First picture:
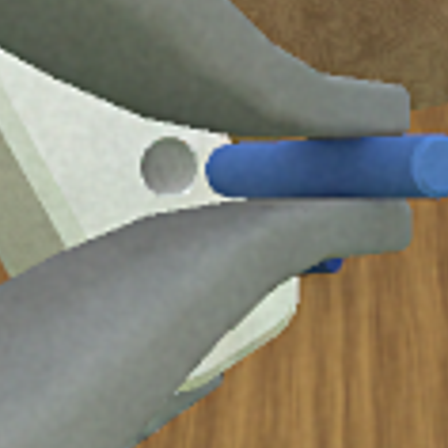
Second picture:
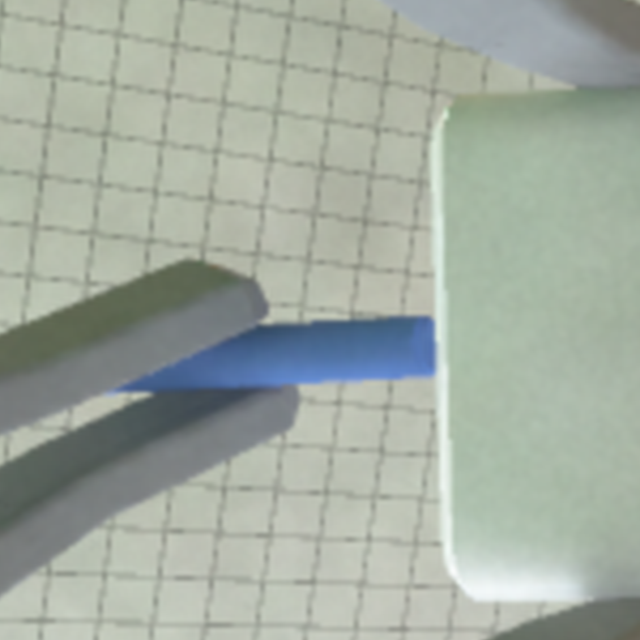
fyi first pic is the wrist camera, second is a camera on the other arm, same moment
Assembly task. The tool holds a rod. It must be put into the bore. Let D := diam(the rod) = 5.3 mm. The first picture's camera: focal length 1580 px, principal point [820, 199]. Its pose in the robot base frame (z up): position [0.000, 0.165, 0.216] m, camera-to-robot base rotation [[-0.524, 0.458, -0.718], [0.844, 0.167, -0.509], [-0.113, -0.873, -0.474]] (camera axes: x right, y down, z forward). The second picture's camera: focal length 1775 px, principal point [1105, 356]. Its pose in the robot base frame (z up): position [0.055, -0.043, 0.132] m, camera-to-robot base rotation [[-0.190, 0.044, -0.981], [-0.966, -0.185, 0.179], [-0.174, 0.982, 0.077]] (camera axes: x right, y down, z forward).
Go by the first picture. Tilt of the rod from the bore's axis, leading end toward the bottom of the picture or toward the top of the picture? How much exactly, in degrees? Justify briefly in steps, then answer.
Leading end at [228, 171]
30 mm back along its center line: [406, 167]
If it were straight, that would be at [406, 176]
The difference has a component of 9.6 px toward the top of the picture
At about 11.9 px/mm, that's 9.6 / 11.9 = 0.8 mm
Its back end leans asin(0.8 / 30) = 2° that way, so its leading end points toward the bottom of the picture
Answer: Down, 2°

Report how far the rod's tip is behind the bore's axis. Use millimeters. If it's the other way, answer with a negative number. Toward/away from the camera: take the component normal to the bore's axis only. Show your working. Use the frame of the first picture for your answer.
The first picture: leading end at [228, 171], bore at [170, 167]
The second picture: leading end at [433, 345], bore at [495, 362]
Let g be the gap along the axis, d the offset away from the first picture's camera, and s the offset downward in the first picture
s ≈ 0.2 mm
In the first picture it looks 5.2 mm out along the axis: 0.44 g + 0.9 d = 5.2
In the second picture it looks 4.9 mm out along the axis: 0.91 g - 0.36 d + 0.21 s = 4.9
Solving: g = 6.4 mm, d = 2.7 mm
Answer: 2.7

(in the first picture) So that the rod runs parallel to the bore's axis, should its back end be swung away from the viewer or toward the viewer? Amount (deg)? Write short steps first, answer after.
If it were straight, the rod would be seen about 28° from end-on
It's seen about 28° from end-on
Its back end leans 28 - 28 = 0°
Answer: 0°

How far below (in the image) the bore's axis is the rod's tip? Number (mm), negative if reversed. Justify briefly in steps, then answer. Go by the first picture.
Leading end at [228, 171], bore at [170, 167]
Gap along the axis ≈ 6.3 mm
Pushed straight in, it lands at [196, 170]
Its miss has a component of 2.1 px toward the bottom of the picture
Scale that way ≈ 10.14 px/mm
Offset = 2.1 / 10.14 = 0.2 mm
Answer: 0.2

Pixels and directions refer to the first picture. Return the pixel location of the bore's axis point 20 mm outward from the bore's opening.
[276, 170]

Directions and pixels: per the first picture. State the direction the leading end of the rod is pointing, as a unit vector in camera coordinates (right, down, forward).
[-0.75, 0.00, 0.66]

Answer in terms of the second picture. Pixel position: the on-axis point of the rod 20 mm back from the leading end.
[211, 357]

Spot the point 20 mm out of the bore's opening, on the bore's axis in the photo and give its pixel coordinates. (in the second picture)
[265, 368]

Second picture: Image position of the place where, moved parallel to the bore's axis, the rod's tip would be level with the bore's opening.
[506, 343]

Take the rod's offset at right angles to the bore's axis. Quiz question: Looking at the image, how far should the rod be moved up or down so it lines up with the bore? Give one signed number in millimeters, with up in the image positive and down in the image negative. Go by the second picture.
-1.5 mm

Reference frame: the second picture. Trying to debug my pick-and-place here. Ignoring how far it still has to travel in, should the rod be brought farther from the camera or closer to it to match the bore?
Closer

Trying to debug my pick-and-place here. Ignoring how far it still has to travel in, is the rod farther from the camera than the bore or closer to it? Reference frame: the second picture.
Farther
